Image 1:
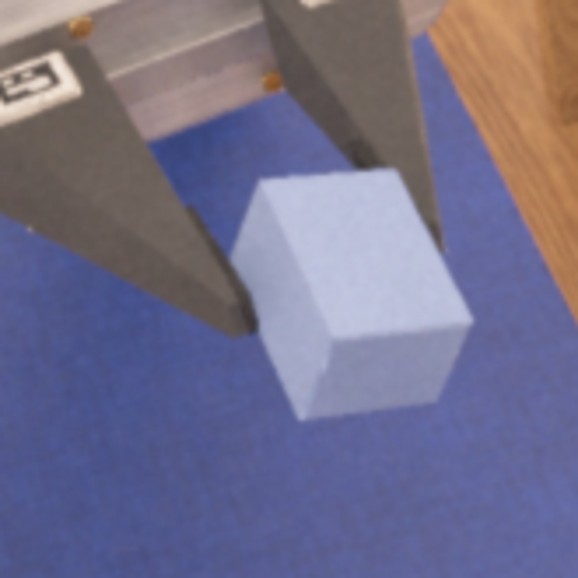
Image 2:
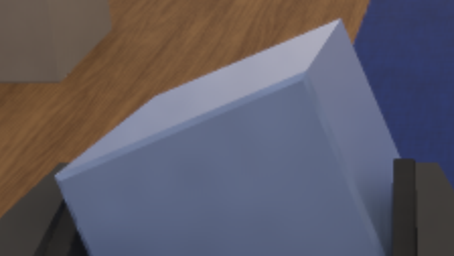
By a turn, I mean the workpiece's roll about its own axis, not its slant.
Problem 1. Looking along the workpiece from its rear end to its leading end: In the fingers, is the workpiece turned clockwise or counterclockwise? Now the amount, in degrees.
Counterclockwise, 23 degrees
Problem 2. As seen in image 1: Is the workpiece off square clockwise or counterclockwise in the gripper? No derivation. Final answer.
Clockwise
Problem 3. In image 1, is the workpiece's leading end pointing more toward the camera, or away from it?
Toward
